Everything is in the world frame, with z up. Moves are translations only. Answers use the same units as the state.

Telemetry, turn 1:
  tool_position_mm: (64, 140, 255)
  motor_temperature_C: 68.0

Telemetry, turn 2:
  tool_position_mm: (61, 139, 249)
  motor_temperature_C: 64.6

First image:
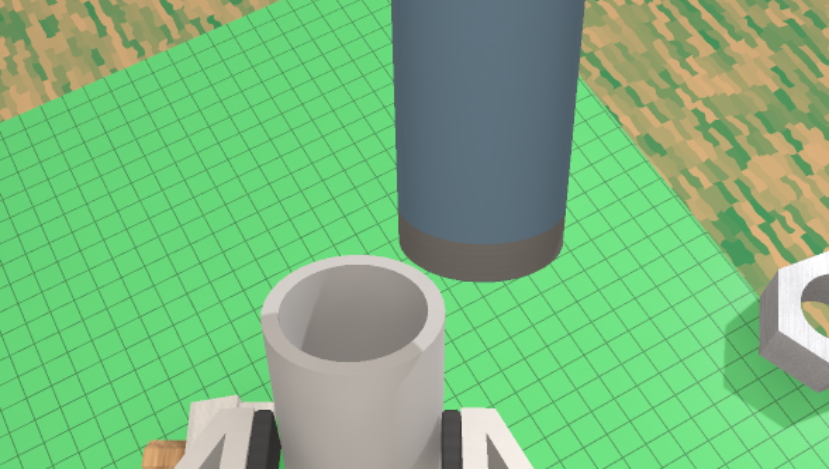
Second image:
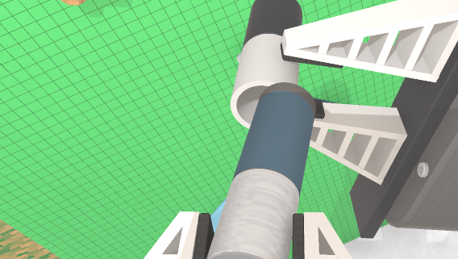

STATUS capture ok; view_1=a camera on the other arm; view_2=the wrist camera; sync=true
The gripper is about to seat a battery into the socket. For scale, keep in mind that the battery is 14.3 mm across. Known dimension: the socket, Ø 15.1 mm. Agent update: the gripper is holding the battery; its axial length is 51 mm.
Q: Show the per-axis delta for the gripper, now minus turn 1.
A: (-3, -1, -6)

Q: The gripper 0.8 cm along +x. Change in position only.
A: (8, 0, 0)
